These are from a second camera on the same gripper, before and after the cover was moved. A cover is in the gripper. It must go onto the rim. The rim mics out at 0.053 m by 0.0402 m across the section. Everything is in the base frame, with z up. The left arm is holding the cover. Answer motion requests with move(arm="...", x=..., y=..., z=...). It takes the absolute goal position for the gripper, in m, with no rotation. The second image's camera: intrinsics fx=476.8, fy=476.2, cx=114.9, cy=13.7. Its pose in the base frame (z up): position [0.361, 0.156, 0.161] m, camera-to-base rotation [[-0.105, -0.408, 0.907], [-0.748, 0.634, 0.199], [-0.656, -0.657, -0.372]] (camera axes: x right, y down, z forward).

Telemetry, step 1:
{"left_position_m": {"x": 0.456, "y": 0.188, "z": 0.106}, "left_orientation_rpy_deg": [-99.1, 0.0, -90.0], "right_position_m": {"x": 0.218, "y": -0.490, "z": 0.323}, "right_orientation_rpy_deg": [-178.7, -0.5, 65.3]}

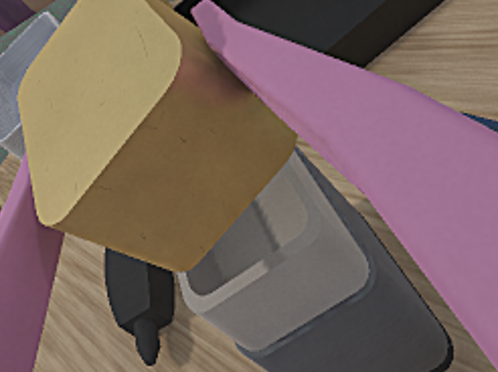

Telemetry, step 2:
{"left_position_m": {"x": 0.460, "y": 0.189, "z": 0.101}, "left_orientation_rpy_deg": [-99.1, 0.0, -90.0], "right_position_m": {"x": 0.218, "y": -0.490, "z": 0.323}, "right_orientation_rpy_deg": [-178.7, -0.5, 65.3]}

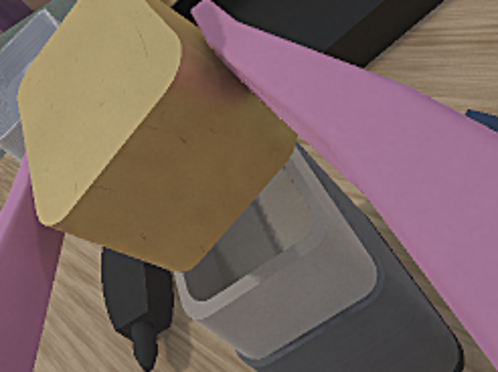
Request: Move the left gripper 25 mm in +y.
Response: move(arm="left", x=0.460, y=0.214, z=0.101)
